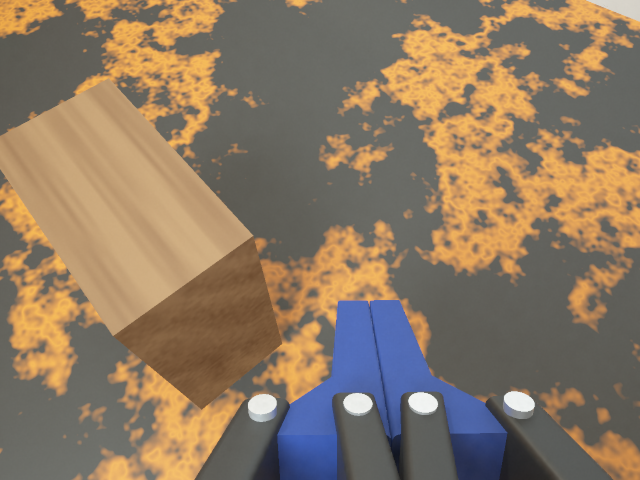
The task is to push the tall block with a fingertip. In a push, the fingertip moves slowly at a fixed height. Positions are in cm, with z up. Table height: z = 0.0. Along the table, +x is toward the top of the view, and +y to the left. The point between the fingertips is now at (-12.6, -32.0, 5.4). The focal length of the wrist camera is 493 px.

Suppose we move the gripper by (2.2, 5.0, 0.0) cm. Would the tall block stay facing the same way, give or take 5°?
Yes

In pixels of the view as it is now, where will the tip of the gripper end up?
(171, 253)

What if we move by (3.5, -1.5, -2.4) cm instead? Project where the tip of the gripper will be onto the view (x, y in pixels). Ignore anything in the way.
(406, 251)

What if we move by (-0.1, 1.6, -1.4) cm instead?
(304, 356)
